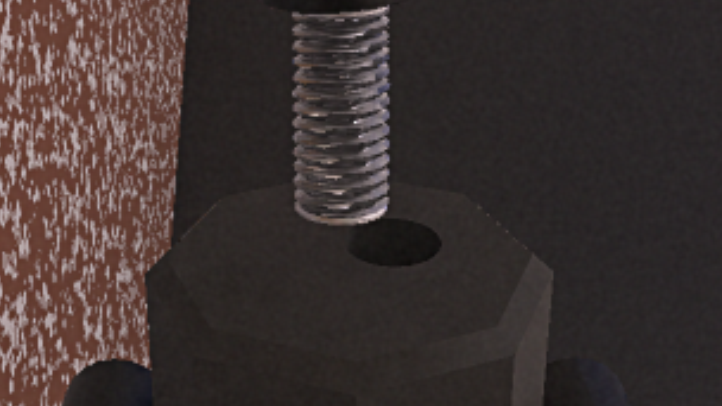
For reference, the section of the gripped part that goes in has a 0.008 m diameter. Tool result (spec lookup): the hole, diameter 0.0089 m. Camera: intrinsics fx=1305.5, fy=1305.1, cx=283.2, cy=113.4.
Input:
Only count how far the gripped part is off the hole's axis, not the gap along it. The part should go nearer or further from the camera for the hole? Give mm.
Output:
Further, 8 mm.
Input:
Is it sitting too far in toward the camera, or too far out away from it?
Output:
Too far in toward the camera
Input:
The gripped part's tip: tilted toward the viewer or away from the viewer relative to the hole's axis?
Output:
Toward
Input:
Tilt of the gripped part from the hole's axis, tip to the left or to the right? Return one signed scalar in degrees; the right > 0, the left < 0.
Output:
1
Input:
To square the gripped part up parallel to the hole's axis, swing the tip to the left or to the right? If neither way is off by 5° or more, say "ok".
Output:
ok
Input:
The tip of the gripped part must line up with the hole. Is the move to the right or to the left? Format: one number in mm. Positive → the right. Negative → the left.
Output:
4
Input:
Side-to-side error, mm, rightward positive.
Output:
-4 mm
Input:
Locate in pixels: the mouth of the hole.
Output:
(392, 241)
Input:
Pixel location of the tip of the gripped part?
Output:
(341, 209)
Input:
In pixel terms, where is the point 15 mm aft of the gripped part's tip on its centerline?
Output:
(340, 34)
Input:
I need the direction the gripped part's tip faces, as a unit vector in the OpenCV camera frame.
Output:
[0.02, 0.95, 0.30]
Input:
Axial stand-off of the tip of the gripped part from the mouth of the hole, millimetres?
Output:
8 mm
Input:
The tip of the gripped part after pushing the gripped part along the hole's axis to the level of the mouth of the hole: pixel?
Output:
(341, 286)
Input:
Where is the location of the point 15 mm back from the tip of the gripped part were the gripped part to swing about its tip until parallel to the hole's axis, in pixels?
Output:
(342, 41)
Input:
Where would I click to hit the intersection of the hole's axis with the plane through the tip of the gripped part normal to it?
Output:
(394, 167)
